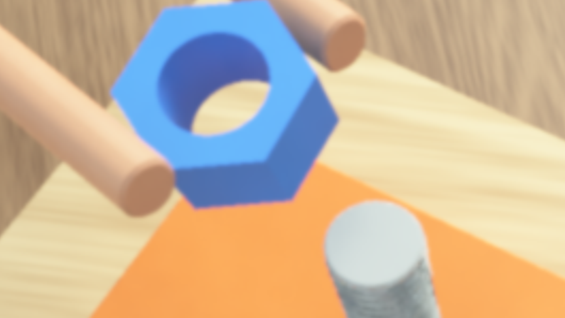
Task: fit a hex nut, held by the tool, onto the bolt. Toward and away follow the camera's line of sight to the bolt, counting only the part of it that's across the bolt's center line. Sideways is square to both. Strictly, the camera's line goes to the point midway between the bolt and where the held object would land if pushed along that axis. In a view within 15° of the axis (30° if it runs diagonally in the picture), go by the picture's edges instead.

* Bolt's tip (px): [373, 242]
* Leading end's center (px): [244, 129]
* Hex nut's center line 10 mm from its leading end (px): [222, 95]
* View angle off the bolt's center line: 30.8°
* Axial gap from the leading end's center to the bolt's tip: 6.7 mm
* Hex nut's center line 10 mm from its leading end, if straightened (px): [228, 88]
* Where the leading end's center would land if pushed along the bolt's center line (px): [255, 154]
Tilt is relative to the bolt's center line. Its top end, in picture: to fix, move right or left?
right
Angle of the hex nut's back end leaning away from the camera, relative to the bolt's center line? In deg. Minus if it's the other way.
-4.9
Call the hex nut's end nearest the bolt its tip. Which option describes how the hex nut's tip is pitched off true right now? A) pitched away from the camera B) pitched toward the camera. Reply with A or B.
A
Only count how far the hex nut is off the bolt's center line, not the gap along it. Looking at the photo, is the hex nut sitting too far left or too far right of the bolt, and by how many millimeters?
Too far left, 12.7 mm
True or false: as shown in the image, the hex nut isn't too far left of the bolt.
False
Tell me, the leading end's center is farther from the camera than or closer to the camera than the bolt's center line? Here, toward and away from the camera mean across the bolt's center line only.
Farther
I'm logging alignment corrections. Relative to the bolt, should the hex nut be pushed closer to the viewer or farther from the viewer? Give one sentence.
It should be pushed closer to the viewer.
